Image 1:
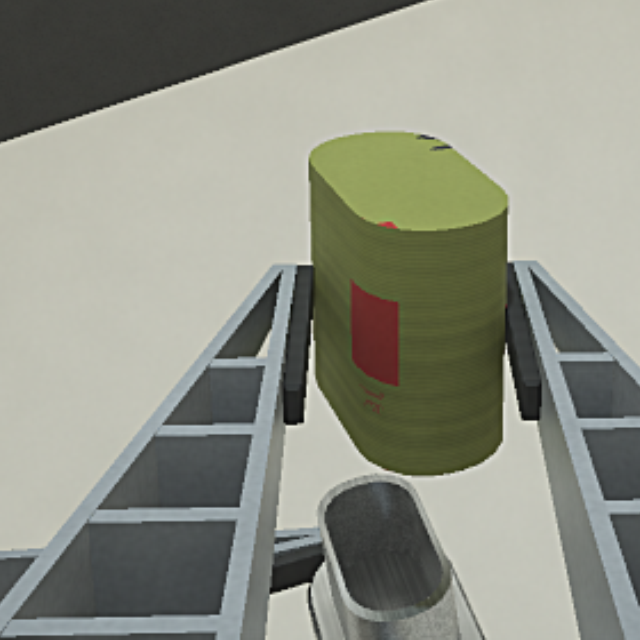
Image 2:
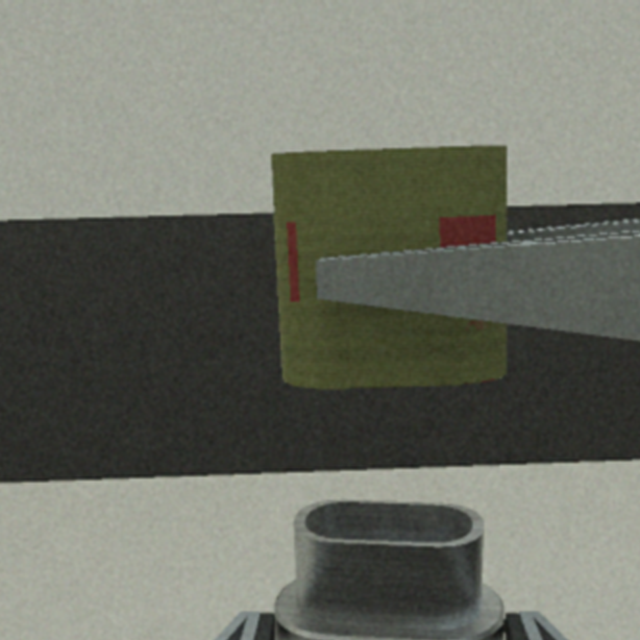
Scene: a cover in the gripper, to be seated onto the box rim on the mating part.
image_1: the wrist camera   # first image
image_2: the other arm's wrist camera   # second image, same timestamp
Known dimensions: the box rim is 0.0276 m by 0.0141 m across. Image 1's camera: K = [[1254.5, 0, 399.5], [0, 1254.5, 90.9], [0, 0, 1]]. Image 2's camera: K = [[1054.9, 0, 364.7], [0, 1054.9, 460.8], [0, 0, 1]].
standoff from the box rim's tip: 20.3 mm
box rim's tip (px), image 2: (388, 521)
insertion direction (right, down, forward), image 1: [0.13, 0.92, 0.38]
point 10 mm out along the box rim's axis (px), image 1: (371, 480)
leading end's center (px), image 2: (394, 375)

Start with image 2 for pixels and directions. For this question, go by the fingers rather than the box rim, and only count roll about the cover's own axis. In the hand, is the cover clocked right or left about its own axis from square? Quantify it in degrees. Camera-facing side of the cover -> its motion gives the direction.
20° right
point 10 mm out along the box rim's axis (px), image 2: (388, 457)
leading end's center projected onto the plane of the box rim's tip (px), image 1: (424, 531)
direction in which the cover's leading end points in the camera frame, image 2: [0.03, 0.97, 0.26]

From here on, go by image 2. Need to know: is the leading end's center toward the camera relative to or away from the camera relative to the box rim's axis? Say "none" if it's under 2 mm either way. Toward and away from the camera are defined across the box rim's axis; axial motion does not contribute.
away

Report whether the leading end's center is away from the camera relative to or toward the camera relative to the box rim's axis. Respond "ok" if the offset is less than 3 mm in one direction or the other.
away
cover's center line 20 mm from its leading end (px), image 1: (404, 258)

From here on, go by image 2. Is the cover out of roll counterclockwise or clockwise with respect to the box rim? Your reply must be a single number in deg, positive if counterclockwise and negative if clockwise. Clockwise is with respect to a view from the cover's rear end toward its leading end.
6

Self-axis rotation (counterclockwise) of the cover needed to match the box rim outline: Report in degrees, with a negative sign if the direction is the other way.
-6

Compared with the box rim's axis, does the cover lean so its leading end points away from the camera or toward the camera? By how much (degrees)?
8° toward

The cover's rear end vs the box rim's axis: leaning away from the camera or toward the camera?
away
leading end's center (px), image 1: (405, 403)
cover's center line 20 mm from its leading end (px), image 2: (390, 231)
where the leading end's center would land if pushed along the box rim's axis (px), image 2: (394, 504)
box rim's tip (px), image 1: (381, 542)
